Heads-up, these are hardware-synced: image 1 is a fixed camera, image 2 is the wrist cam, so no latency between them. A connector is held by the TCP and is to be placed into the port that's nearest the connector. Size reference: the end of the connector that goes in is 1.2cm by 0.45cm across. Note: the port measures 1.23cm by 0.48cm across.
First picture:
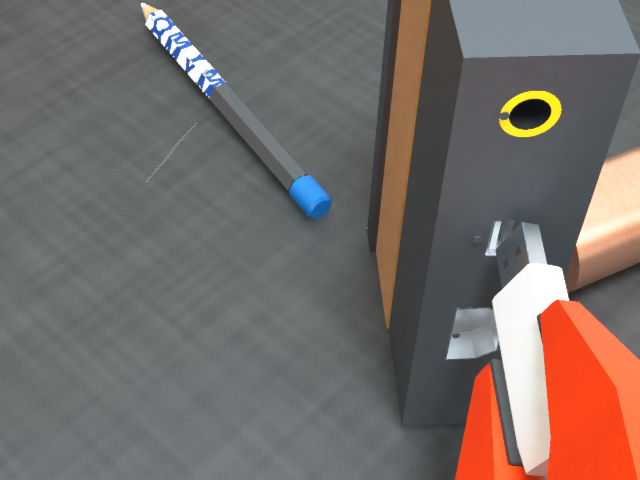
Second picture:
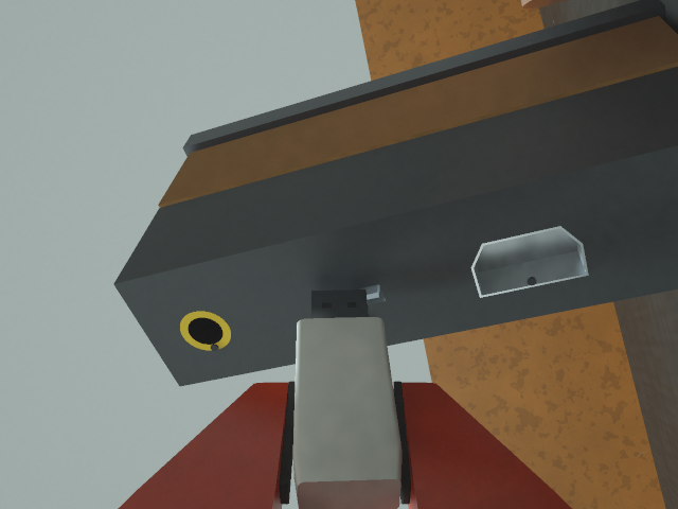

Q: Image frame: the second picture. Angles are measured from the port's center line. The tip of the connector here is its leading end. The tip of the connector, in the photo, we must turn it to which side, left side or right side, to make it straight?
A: right
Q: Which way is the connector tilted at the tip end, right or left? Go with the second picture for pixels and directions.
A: Left
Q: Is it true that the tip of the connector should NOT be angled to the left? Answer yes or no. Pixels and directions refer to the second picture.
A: yes
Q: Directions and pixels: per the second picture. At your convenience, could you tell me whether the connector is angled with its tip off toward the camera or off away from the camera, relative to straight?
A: Away
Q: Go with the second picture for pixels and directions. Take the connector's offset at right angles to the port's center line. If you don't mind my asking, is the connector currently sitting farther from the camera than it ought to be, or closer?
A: closer
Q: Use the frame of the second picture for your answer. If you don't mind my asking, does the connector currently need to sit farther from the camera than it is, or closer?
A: farther
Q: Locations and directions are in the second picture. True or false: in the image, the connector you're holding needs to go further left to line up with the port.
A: False
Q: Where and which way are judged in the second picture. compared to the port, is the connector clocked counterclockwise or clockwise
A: clockwise
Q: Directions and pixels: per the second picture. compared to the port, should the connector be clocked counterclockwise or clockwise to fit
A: counterclockwise
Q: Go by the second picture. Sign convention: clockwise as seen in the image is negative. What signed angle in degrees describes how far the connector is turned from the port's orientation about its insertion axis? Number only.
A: -19
